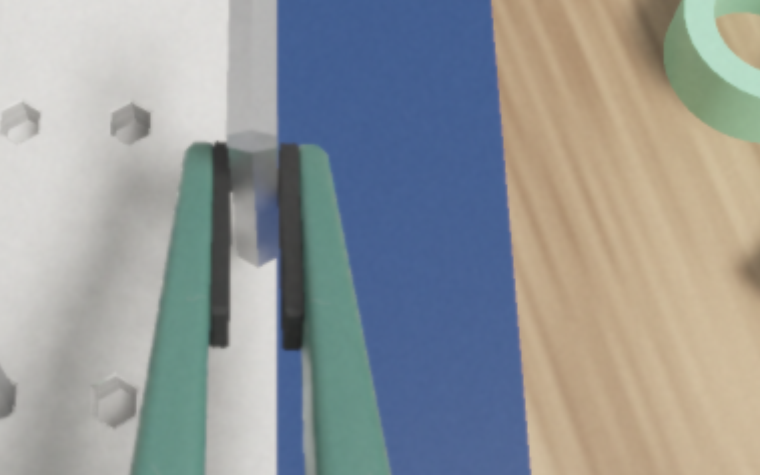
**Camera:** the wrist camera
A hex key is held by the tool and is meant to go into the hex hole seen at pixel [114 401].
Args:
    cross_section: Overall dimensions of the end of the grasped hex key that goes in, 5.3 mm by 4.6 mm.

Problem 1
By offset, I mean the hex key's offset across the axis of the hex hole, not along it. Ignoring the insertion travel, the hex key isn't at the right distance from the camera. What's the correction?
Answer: Bring it closer to the camera.
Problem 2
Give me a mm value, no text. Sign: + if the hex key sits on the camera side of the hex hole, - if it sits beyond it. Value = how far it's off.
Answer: -11
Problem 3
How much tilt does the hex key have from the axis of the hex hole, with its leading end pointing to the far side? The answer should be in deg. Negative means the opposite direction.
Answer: 0
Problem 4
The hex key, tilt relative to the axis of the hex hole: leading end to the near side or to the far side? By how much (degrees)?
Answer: 0°
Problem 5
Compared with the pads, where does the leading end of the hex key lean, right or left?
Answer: right
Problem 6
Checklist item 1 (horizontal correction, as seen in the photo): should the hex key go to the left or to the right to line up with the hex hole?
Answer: Left
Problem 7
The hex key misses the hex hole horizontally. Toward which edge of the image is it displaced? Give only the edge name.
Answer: right
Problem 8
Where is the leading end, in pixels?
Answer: (258, 246)
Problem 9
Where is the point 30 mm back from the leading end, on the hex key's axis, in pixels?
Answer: (253, 142)
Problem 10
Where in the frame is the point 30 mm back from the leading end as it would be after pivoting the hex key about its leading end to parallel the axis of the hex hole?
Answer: (253, 142)
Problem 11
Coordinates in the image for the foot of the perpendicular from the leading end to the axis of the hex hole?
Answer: (105, 377)
